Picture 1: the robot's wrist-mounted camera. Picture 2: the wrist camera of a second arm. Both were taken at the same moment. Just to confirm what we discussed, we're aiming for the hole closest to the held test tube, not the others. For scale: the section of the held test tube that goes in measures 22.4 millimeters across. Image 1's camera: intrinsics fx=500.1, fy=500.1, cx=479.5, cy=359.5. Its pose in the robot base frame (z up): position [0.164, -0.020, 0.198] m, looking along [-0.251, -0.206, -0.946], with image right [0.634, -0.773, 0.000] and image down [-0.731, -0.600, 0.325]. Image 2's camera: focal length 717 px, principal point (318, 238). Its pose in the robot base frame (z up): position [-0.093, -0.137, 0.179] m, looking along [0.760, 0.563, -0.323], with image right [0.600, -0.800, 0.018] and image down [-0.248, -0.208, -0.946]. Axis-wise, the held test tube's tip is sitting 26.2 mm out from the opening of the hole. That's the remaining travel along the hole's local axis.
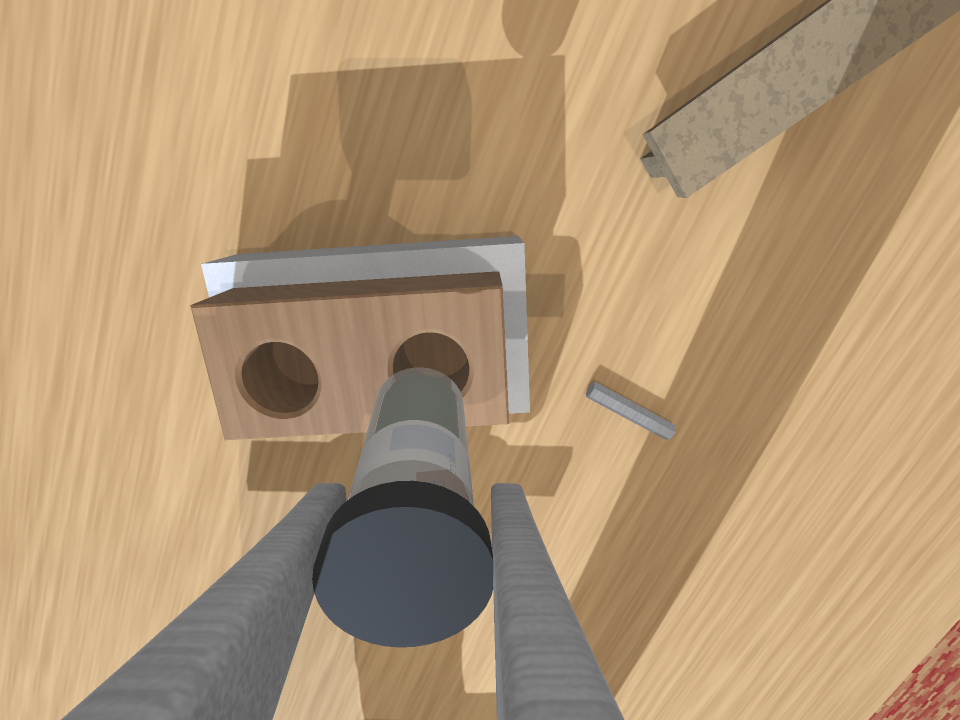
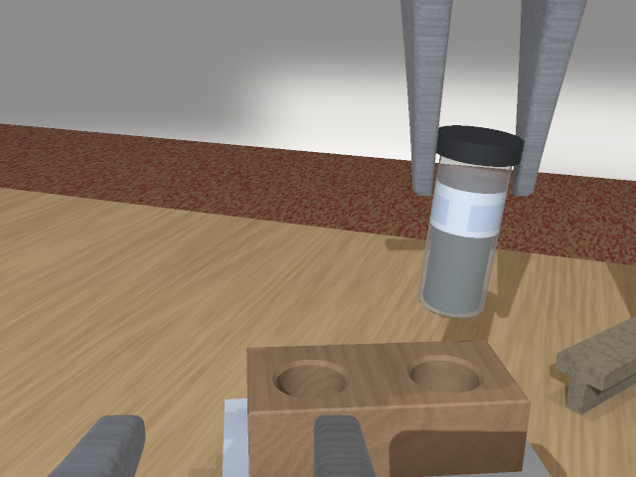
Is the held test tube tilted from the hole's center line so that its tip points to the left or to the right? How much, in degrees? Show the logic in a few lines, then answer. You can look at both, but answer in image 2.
Tip at (450, 304)
50 mm back along its center line: (475, 161)
If it were straight, that would be at (462, 159)
The difference has a component of 13.2 px to the right
At about 3.24 px/mm, that's 13.2 / 3.24 = 4.1 mm
Its rear end leans asin(4.1 / 50) = 5° that way, so its tip points to the left
=> left, 5°

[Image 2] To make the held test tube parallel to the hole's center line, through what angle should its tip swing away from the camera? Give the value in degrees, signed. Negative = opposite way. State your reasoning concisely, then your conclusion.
If it were straight, the held test tube would be seen about 66° from end-on
It's seen about 65° from end-on
Its rear end leans 66 - 65 = 1° nearer to the camera, so its tip points further from the camera
=> -1

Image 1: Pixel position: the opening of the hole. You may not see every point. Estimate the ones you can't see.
(430, 370)

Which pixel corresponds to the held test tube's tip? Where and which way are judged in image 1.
(420, 406)

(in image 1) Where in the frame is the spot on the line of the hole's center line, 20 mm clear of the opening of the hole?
(423, 396)

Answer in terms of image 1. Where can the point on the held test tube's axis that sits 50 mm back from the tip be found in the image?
(408, 541)

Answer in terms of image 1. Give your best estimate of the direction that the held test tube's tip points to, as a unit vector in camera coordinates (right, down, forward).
[-0.07, -0.36, 0.93]

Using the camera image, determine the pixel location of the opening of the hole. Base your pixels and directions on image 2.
(445, 373)

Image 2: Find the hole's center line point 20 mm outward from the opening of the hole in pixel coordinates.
(449, 321)

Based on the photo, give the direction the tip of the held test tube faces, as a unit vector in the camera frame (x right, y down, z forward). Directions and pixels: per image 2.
[-0.09, 0.93, 0.36]

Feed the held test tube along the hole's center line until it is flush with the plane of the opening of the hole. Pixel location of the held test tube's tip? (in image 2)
(444, 373)

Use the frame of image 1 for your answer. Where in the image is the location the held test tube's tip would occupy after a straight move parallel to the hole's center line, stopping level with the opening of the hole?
(429, 370)
